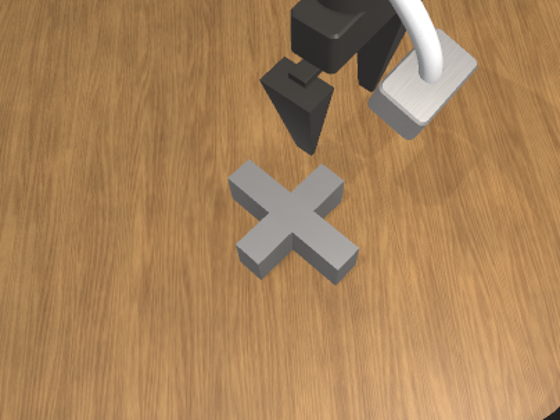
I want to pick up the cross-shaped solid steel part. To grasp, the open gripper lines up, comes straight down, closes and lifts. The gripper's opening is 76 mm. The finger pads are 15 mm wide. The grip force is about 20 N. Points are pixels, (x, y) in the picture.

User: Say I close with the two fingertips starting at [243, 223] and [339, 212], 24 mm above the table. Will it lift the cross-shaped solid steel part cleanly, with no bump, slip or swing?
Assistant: Yes.
